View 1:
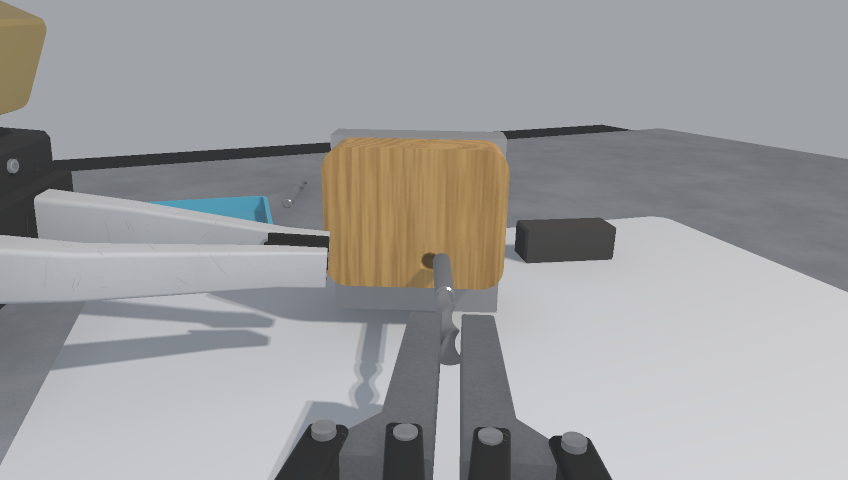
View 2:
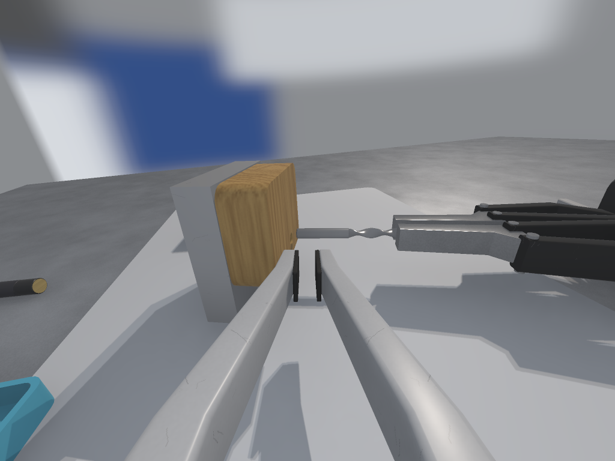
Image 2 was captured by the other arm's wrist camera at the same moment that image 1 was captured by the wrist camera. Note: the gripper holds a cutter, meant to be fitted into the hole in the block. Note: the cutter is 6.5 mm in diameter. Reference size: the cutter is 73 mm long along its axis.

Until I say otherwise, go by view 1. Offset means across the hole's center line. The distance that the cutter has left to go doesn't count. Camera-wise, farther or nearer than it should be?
Nearer
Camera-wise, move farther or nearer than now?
Farther
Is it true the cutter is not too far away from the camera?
Yes
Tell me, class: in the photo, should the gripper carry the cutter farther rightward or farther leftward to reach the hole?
It should carry it farther leftward.
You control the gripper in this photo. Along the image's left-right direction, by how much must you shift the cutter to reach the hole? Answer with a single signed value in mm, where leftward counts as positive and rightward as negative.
+4.2 mm
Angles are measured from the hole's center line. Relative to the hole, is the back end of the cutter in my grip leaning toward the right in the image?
Yes
